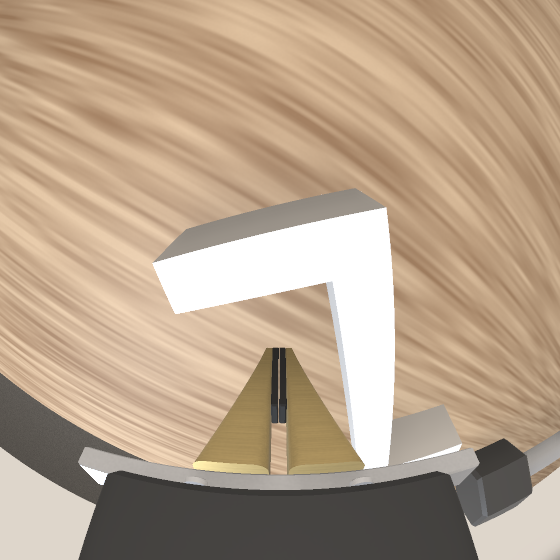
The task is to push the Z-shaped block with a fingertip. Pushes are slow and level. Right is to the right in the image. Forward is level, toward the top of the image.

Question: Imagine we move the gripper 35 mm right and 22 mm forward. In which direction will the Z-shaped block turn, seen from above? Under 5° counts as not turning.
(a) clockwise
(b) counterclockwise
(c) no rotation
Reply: a

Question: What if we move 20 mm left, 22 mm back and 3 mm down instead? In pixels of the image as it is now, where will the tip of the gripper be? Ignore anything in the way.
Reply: (230, 390)
